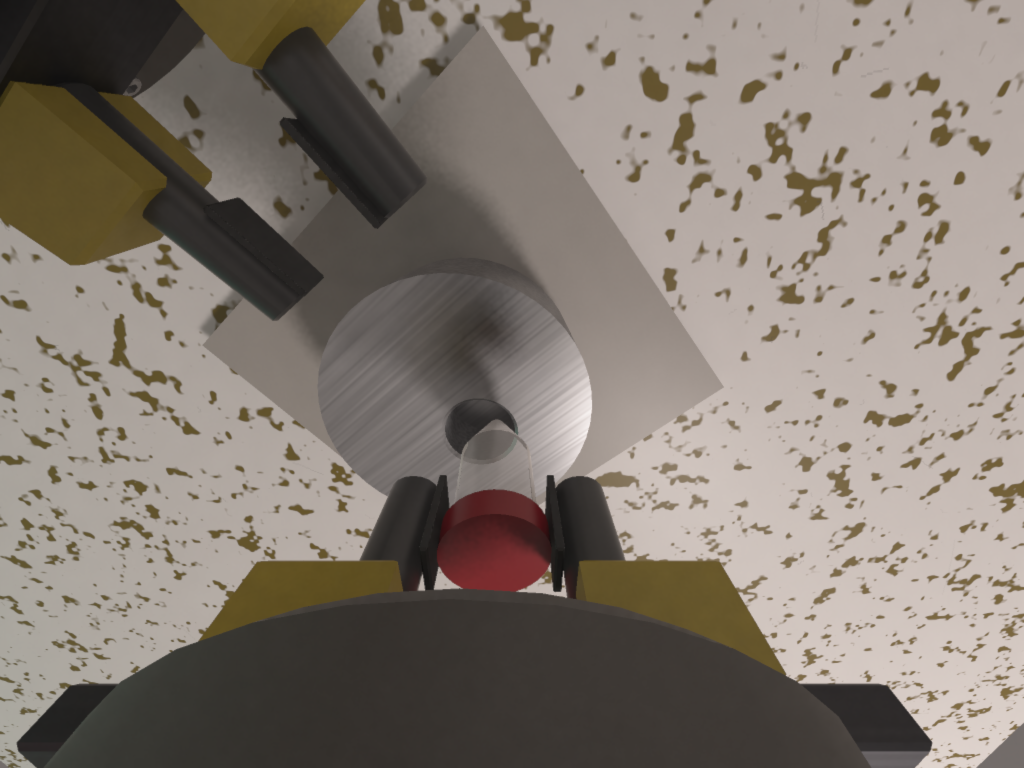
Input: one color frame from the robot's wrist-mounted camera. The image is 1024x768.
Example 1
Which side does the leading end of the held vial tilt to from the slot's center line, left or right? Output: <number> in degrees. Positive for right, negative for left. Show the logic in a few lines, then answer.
Leading end at (496, 426)
30 mm back along its center line: (495, 490)
If it were straight, that would be at (491, 488)
The difference has a component of 4.5 px right
At about 4.05 px/mm, that's 4.5 / 4.05 = 1.1 mm
Its back end leans asin(1.1 / 30) = 2° that way, so its leading end points left
Answer: -2

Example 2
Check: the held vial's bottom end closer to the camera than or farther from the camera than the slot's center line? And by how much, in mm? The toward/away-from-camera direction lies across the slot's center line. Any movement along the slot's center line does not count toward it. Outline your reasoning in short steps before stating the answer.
Leading end at (496, 426), slot at (479, 432)
Gap along the axis ≈ 1.2 mm
Pushed straight in, it lands at (496, 424)
Its miss has a component of 10.6 px closer to the camera
Scale that way ≈ 2.65 px/mm
Offset = 10.6 / 2.65 = 4.0 mm
Answer: Closer, 4.0 mm

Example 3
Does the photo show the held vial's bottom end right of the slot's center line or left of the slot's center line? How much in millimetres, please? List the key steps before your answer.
Leading end at (496, 426), slot at (479, 432)
Gap along the axis ≈ 1.2 mm
Pushed straight in, it lands at (496, 424)
Its miss has a component of 15.9 px right
Scale that way ≈ 3.09 px/mm
Offset = 15.9 / 3.09 = 5.1 mm
Answer: Right, 5.1 mm
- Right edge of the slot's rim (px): (514, 436)
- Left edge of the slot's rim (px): (444, 428)
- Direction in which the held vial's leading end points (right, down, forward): [-0.03, -0.44, 0.90]
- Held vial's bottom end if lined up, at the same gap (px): (479, 434)
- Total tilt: 2 degrees
